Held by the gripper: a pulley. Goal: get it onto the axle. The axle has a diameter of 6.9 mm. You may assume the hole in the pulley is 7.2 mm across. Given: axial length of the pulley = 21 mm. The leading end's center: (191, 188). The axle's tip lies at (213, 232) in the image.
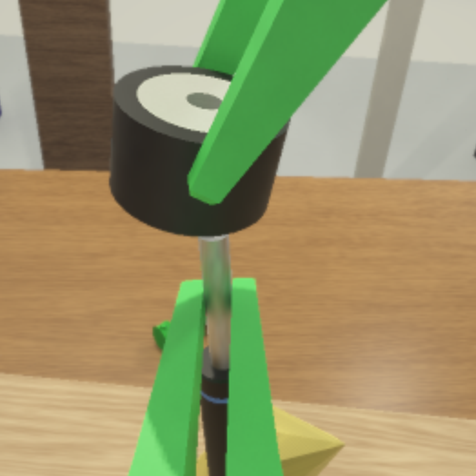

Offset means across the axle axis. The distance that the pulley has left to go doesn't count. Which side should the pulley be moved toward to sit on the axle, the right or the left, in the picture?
right

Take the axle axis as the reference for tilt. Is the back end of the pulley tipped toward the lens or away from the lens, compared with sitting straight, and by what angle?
Toward the lens, 8°

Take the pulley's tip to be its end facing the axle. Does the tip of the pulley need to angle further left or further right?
Further right

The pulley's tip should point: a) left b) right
b

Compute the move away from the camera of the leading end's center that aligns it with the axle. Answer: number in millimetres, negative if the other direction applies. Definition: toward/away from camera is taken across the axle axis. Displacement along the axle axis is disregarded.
-1.1

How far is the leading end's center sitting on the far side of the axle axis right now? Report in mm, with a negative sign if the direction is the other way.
1.1
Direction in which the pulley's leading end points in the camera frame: [-0.21, 0.80, 0.55]
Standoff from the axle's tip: 10.9 mm
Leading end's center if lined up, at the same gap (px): (209, 189)
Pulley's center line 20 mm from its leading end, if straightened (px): (182, 97)
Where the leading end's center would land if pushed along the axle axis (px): (195, 231)
